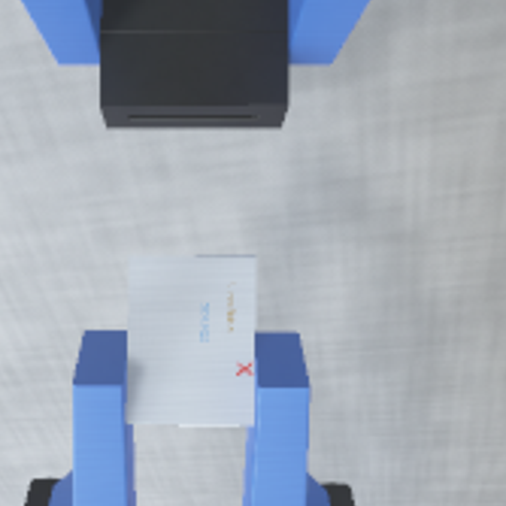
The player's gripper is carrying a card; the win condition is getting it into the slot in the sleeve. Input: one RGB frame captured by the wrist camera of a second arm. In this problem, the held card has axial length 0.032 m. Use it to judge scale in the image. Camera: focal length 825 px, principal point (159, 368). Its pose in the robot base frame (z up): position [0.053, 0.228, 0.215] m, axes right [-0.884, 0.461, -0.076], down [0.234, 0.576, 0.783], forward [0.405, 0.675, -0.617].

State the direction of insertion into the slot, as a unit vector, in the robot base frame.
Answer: [-0.23, -0.54, -0.81]

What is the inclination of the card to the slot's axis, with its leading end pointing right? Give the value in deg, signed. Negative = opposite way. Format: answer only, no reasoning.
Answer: 0

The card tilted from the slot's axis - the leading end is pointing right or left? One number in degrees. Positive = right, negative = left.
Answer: 0

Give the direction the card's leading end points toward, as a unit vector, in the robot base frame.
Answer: [-0.23, -0.54, -0.81]

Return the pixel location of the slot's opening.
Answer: (193, 117)

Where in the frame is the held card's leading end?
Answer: (192, 256)

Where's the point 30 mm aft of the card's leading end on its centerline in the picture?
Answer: (190, 414)

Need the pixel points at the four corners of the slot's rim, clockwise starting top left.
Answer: (129, 115), (257, 115), (256, 119), (130, 120)

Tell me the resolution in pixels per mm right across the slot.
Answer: 5.2

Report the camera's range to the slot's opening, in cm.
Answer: 16.6 cm

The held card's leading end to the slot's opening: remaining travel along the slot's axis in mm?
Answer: 26.9 mm

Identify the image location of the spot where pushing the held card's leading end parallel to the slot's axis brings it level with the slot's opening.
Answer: (193, 117)

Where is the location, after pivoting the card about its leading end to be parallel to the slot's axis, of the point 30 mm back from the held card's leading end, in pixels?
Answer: (190, 414)

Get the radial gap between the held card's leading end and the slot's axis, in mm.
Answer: 0.0 mm

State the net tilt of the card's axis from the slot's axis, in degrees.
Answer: 0 degrees
